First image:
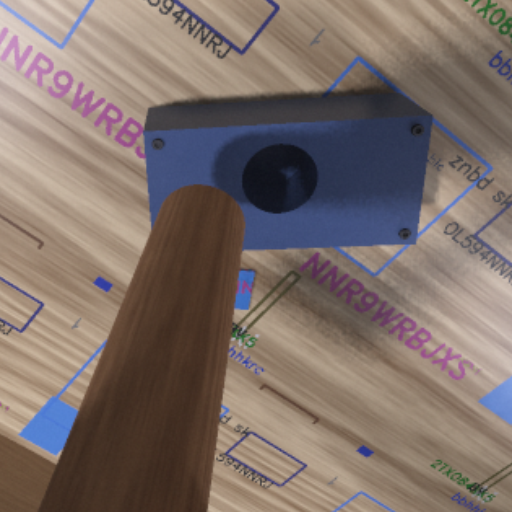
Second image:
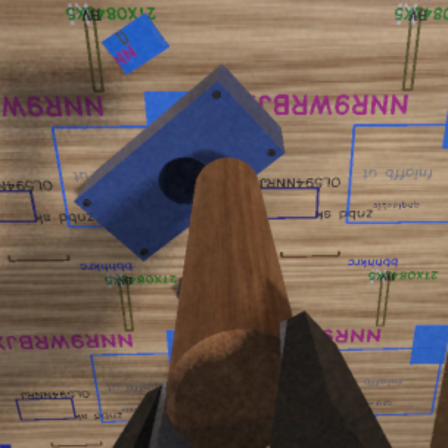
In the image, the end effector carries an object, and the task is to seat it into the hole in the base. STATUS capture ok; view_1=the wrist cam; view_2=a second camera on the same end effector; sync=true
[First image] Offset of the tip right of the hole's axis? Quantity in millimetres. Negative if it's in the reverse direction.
-32

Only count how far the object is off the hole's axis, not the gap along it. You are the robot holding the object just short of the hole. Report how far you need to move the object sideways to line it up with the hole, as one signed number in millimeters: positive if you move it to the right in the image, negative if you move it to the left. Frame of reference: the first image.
+32 mm

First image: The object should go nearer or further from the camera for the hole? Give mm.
Further, 9 mm.

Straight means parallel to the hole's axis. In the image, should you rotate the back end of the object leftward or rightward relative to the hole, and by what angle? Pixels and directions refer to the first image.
Rightward, 10°

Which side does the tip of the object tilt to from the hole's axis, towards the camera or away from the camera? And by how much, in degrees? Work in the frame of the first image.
Towards, 2 deg

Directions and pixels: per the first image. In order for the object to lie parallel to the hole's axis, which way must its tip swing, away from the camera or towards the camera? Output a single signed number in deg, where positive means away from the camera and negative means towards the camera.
+2

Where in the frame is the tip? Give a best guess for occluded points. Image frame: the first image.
(202, 220)

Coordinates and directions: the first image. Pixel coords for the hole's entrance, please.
(279, 179)

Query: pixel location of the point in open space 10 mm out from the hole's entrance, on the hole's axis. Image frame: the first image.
(283, 189)

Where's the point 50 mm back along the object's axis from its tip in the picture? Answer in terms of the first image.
(176, 315)

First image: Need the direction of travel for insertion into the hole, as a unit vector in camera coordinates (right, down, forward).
[0.05, -0.40, 0.91]

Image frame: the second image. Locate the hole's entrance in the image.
(185, 181)

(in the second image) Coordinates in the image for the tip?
(227, 186)

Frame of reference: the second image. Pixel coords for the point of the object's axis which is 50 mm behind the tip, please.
(230, 237)

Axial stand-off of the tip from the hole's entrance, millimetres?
39 mm

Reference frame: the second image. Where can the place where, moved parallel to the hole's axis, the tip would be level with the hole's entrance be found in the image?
(231, 150)

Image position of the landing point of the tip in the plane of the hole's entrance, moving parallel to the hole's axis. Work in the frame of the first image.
(199, 177)
